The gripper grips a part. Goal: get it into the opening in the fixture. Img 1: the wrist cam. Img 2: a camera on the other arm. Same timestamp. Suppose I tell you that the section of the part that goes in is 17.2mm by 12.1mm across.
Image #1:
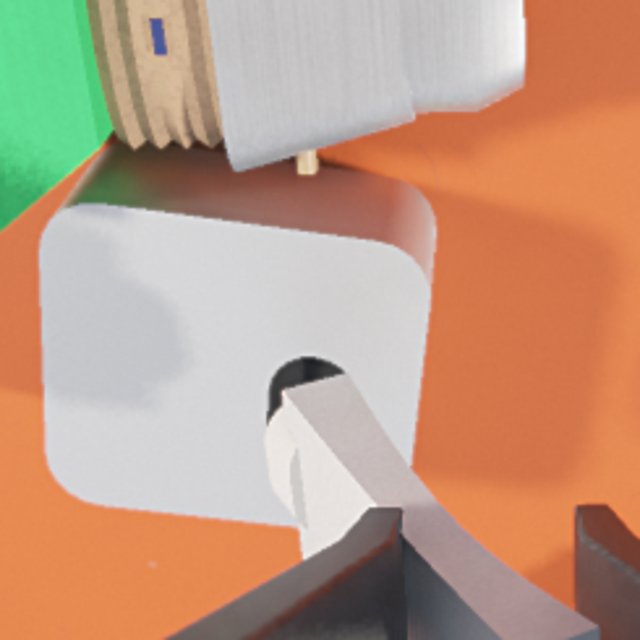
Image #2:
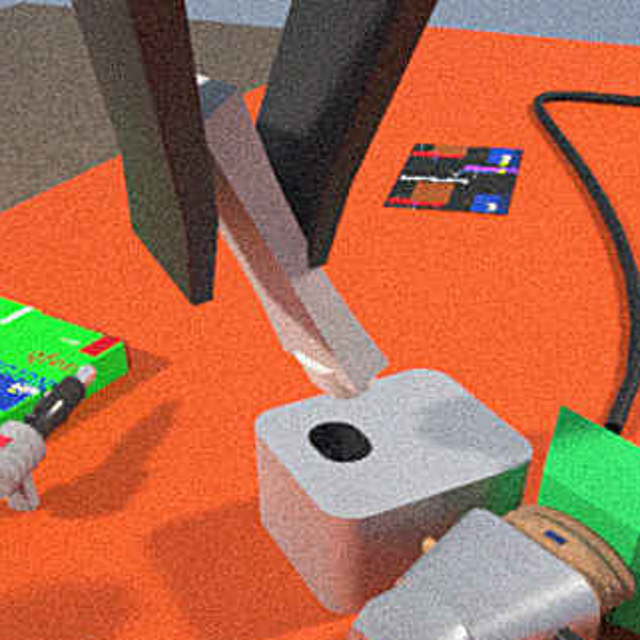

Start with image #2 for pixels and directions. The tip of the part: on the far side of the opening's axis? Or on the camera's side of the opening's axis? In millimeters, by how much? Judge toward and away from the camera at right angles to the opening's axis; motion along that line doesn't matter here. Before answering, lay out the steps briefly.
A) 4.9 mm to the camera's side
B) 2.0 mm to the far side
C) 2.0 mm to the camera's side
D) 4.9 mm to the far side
Image #2: tip at (345, 374), opening at (339, 441)
Image #1: tip at (306, 448), opening at (311, 411)
Let g be the gap along the axis, d the offset away from image #2's camera, and s the offset to the right in image #2
s ≈ 1.3 mm
In image #2 it looks 14.3 mm out along the axis: 0.83 g + 0.56 d = 14.3
In image #1 it looks 5.2 mm out along the axis: 0.47 g + 0.82 d - 0.32 s = 5.2
Solving: g = 20.6 mm, d = -4.9 mm
Final answer: A

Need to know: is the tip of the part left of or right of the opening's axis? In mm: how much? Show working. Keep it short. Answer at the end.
Tip at (345, 374), opening at (339, 441)
Gap along the axis ≈ 20.5 mm
Pushed straight in, it lands at (345, 453)
Its miss has a component of 5.5 px right
Scale that way ≈ 4.25 px/mm
Offset = 5.5 / 4.25 = 1.3 mm
Final answer: 1.3 mm right

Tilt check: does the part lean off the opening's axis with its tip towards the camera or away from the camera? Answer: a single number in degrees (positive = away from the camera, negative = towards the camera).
16

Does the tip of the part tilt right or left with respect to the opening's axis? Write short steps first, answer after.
Tip at (345, 374)
50 mm back along its center line: (231, 187)
If it were straight, that would be at (348, 125)
The difference has a component of 114.4 px left
At about 5.63 px/mm, that's 114.4 / 5.63 = 20.3 mm
Its rear end leans asin(20.3 / 50) = 24° that way, so its tip points right
Final answer: Right

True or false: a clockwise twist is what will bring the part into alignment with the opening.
True

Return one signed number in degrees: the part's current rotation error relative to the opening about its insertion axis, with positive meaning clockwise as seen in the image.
-10

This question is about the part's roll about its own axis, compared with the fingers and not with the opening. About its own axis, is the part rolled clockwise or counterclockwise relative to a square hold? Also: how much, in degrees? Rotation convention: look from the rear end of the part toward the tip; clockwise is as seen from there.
0°

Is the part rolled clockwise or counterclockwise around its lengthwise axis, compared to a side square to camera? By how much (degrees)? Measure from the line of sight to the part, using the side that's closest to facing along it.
19° counterclockwise
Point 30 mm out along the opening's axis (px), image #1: (288, 513)
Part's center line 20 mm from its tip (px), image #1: (368, 519)
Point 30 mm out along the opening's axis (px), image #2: (340, 323)
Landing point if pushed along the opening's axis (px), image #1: (321, 383)
